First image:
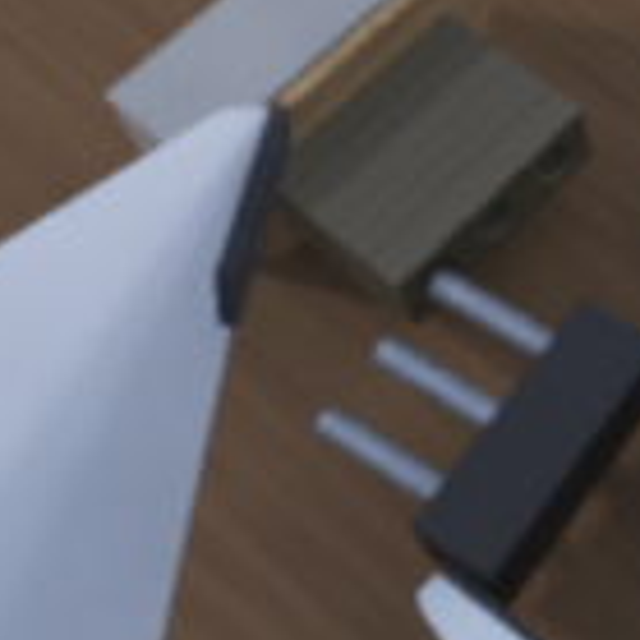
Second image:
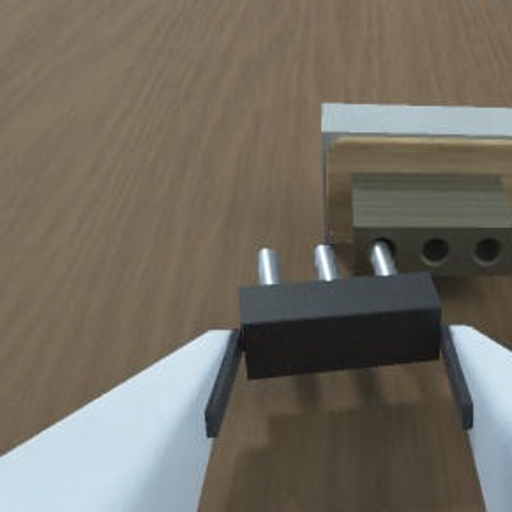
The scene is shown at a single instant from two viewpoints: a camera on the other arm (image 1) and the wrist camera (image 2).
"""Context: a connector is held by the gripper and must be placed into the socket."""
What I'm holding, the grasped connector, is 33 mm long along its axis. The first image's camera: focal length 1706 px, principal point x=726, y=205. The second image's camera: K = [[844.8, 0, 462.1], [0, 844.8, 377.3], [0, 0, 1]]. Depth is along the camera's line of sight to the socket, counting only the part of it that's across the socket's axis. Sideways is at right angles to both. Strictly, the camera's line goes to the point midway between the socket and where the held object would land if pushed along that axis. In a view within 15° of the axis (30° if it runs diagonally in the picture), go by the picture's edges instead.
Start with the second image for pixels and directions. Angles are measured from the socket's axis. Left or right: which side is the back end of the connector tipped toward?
Right

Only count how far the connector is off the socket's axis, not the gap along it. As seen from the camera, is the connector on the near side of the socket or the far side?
near

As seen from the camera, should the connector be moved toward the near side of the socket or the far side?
far

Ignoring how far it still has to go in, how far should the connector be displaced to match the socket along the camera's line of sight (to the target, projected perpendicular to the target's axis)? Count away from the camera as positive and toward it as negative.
+3 mm

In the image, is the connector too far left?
Yes

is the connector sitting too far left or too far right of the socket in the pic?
too far left

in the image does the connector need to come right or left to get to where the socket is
right
